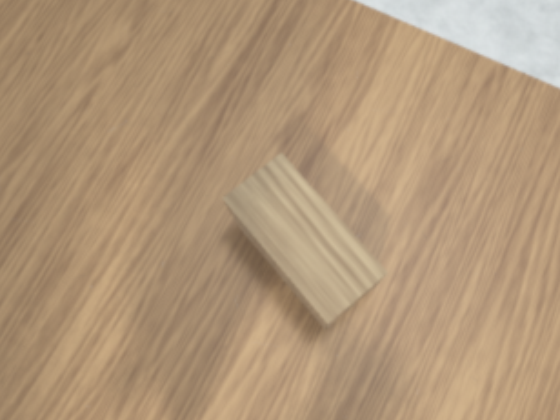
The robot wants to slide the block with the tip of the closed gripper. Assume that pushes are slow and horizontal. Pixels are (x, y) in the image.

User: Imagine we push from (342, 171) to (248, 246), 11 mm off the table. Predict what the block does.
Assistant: It slides, and turns counterclockwise by about 60° (seen from above).

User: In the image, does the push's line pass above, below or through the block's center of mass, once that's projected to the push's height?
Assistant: Above it

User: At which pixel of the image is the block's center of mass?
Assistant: (304, 245)
